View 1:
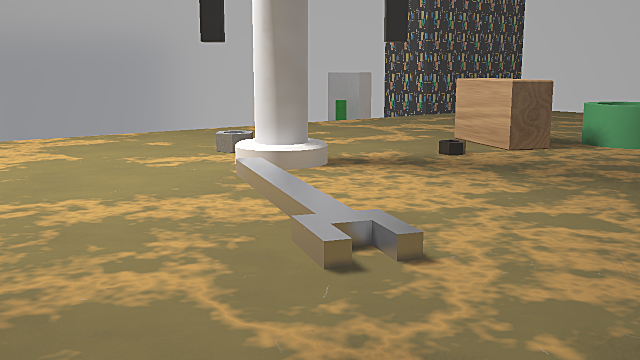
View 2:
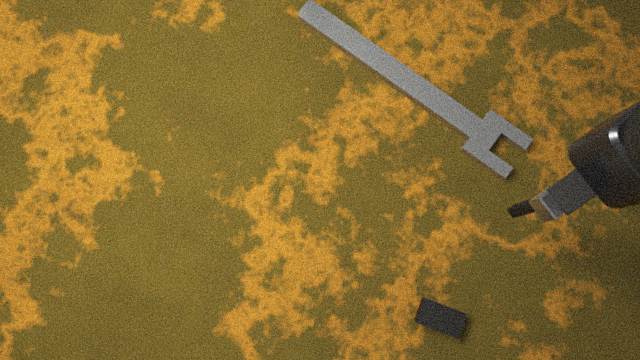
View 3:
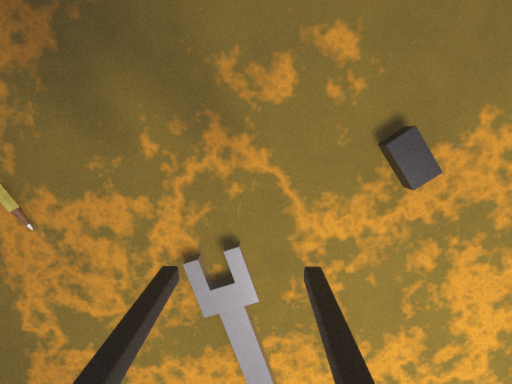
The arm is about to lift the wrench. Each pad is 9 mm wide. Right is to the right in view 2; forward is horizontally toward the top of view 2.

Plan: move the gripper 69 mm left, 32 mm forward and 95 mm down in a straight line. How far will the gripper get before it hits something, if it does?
About 114 mm
